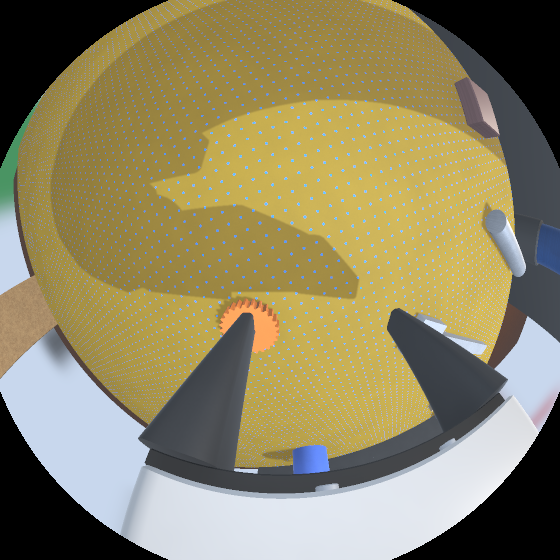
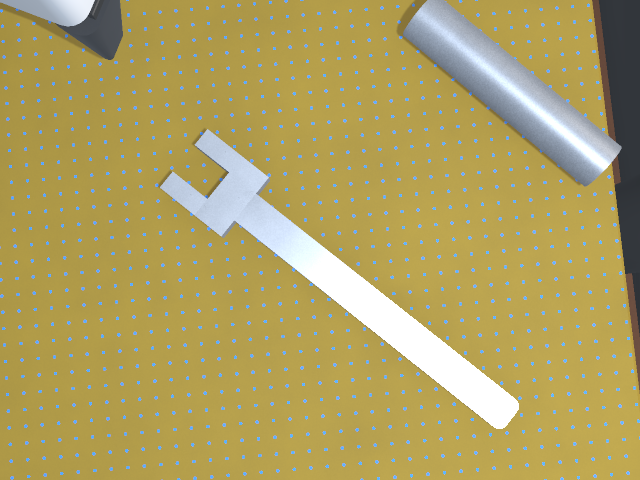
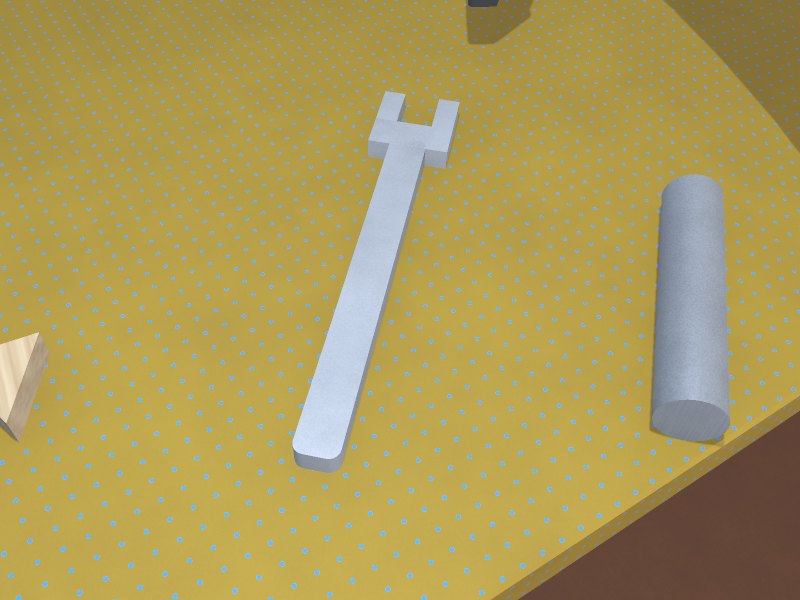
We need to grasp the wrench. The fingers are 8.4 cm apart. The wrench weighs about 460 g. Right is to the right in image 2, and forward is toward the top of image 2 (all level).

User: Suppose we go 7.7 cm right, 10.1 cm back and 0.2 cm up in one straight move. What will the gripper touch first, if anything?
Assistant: Nothing
